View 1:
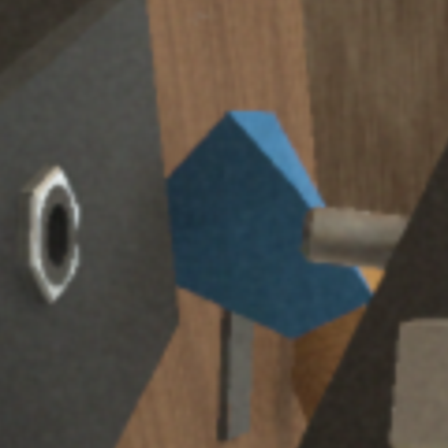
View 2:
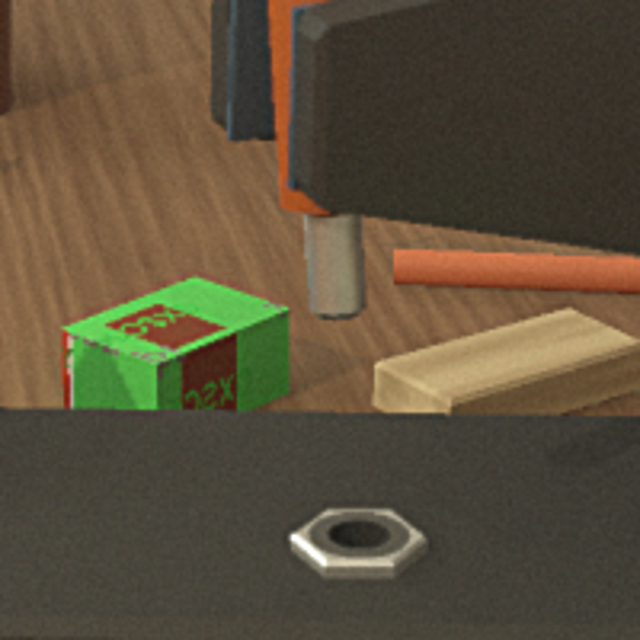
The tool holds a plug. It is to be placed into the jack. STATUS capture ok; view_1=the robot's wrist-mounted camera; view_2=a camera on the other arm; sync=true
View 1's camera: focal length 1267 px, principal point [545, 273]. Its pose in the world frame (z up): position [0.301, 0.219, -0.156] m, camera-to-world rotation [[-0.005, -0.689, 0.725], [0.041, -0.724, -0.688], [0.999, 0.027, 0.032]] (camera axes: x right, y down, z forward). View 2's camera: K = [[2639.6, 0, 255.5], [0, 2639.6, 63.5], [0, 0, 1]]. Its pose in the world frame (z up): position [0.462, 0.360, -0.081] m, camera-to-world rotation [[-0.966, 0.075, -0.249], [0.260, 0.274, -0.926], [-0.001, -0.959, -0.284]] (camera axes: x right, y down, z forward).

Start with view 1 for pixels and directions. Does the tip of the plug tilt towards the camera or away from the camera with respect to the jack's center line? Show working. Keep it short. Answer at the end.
If it were straight, the plug would be seen about 81° from end-on
It's seen about 87° from end-on
Its back end leans 87 - 81 = 6° away from the camera, so its tip points towards the camera
Final answer: towards
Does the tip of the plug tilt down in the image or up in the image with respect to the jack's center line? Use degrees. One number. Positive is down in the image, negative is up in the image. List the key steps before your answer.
Tip at [303, 232]
10 mm back along its center line: [406, 244]
If it were straight, that would be at [406, 235]
The difference has a component of 9.5 px down in the image
At about 10.14 px/mm, that's 9.5 / 10.14 = 0.9 mm
Its back end leans asin(0.9 / 10) = 5° that way, so its tip points up in the image
Final answer: -5
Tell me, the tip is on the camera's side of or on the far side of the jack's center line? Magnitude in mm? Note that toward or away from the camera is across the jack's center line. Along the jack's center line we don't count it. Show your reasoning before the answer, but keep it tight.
View 1: tip at [303, 232], jack at [57, 235]
View 2: tip at [338, 315], jack at [359, 534]
Let g be the gap along the axis, d the offset away from view 1's camera, and s the offset downward in view 1
s ≈ -0.9 mm
In view 1 it looks 22.3 mm out along the axis: 0.94 g + 0.33 d = 22.3
In view 2 it looks -2.2 mm across the axis (right is positive): -0.91 d + 0.42 s = -2.2
Solving: g = 23.0 mm, d = 2.0 mm
Final answer: 2.0 mm to the far side
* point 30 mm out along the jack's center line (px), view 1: [374, 243]
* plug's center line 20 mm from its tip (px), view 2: [327, 108]
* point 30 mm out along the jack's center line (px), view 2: [362, 245]
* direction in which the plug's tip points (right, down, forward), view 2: [0.06, 0.99, 0.15]
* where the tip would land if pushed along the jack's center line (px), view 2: [336, 534]
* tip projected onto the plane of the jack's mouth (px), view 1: [65, 225]
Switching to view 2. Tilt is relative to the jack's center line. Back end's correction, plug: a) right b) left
a
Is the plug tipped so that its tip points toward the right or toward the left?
Its tip points toward the right.
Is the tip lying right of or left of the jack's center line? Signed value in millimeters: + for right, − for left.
-2.2
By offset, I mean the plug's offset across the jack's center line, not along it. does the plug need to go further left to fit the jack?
no
